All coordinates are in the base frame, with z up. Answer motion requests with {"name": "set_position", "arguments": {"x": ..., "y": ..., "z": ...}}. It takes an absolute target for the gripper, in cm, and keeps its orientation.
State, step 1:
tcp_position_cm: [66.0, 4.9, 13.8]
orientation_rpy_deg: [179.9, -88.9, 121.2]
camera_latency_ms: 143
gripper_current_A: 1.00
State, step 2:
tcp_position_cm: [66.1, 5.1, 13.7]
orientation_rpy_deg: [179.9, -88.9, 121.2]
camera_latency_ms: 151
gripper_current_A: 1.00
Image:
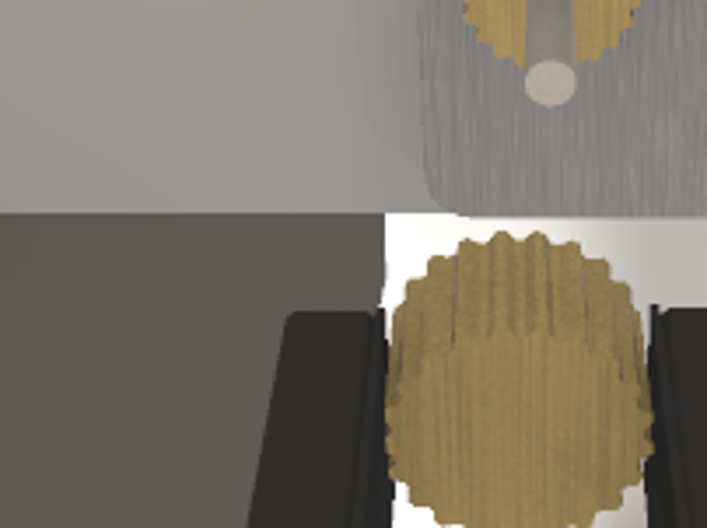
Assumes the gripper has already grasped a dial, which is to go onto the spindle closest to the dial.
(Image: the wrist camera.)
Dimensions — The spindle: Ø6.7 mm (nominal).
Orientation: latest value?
[179.9, -88.9, 121.2]

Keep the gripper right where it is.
{"name": "set_position", "arguments": {"x": 66.1, "y": 5.1, "z": 13.7}}
